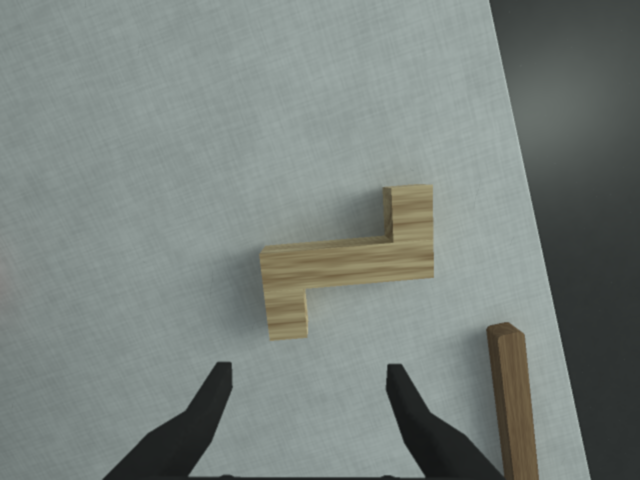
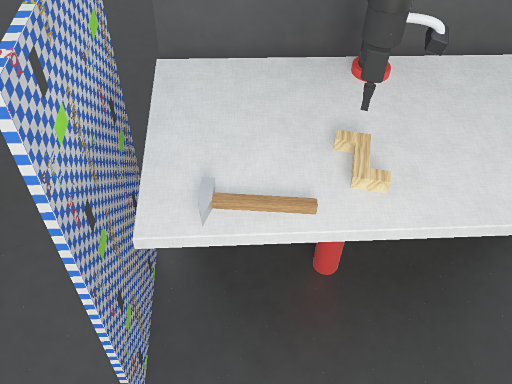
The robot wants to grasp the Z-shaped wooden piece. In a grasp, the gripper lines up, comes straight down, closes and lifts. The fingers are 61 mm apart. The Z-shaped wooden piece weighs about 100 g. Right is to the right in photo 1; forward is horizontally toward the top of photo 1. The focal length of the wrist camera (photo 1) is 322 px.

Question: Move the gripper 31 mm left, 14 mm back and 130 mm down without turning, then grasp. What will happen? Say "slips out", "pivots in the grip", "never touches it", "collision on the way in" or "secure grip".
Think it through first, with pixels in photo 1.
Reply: Open fingertips: (234, 293) and (310, 294)
Their height above the table: 6 mm
Way in: clear.
The fingers overlap it by 24 mm from their tips.
Width at the pads: 27 mm
Once gripped, the pads press on it head-on.
Weight: about 100 g
Center of mass: (345, 260), 55 mm horizontally from the middle of where it's gripped
The pads can hold that.
Answer: secure grip

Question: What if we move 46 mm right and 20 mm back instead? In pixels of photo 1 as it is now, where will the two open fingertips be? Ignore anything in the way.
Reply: (349, 419) and (496, 420)

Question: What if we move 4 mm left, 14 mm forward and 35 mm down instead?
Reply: (241, 306) and (364, 308)

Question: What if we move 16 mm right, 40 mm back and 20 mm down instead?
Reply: (281, 426) and (407, 427)

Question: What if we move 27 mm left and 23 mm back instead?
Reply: (169, 428) and (319, 429)

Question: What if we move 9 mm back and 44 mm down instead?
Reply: (253, 340) and (367, 342)

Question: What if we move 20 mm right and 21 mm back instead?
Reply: (283, 420) and (431, 421)

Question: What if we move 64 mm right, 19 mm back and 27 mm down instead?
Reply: (378, 376) and (500, 377)
